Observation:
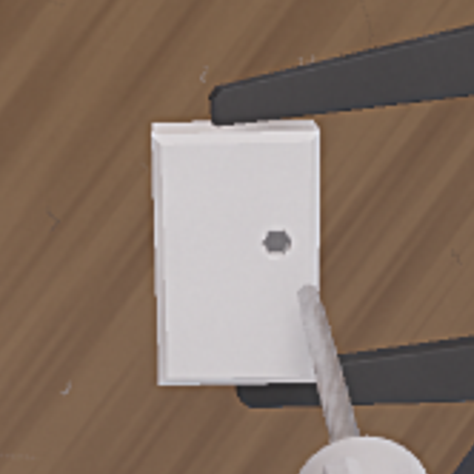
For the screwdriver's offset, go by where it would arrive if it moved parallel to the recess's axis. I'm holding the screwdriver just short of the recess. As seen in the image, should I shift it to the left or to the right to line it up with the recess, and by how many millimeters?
To the left, 5 mm

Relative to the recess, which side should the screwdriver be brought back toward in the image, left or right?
Left

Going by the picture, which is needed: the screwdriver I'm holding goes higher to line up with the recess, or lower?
higher

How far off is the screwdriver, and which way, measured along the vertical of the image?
7 mm toward the bottom

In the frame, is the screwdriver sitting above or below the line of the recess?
Below

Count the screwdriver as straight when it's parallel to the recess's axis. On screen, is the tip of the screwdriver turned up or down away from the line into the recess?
up

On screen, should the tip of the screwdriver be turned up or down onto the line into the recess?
down

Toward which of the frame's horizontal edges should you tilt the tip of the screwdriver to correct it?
Toward the bottom edge
